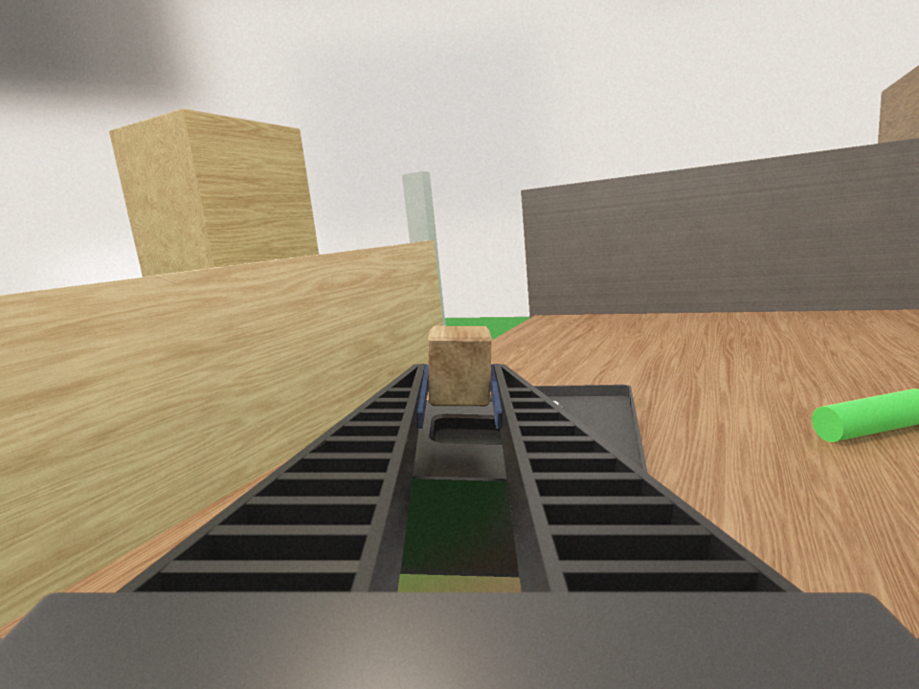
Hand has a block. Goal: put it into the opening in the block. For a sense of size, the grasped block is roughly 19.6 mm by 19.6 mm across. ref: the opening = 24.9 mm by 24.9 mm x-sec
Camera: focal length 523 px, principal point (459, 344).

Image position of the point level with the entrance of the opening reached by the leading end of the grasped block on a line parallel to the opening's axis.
(458, 429)

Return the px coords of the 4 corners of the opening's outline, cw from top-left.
(435, 414), (503, 416), (510, 444), (431, 441)

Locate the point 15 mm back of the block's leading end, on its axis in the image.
(459, 353)

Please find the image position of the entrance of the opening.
(470, 428)

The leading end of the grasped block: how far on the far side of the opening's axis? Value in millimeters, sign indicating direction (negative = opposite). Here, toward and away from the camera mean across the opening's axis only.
-2

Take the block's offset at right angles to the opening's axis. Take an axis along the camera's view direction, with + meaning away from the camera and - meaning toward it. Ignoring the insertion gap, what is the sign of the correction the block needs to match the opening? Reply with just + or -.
+

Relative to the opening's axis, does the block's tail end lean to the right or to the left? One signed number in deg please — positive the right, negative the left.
-1.4

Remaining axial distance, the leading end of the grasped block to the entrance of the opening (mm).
11 mm

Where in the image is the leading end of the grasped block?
(459, 397)
